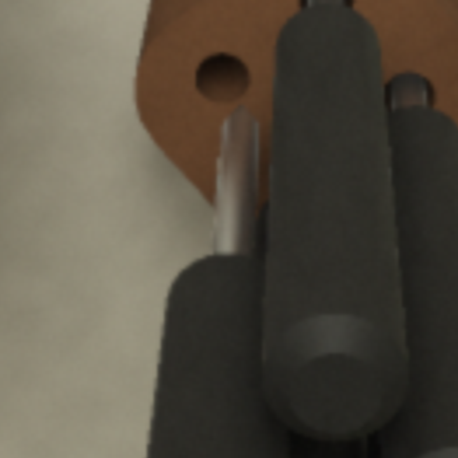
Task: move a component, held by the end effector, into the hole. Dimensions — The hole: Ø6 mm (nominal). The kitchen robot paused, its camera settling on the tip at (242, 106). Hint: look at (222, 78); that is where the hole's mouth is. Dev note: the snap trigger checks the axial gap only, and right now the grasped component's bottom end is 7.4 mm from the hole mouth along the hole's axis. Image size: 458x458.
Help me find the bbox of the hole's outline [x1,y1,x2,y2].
[195, 53, 250, 103]
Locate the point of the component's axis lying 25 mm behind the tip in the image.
(234, 218)
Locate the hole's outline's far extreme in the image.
(220, 103)
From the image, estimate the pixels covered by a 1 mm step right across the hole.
9.2
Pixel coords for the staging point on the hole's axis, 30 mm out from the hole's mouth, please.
(209, 206)
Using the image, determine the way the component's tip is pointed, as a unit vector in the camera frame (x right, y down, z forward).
[-0.02, -0.33, 0.94]
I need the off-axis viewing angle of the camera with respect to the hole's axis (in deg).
24.1
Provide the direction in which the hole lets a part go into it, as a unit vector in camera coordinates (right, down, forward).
[-0.02, -0.33, 0.94]
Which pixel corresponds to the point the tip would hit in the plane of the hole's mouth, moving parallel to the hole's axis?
(244, 78)
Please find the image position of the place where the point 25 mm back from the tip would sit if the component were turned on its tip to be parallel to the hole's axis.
(234, 218)
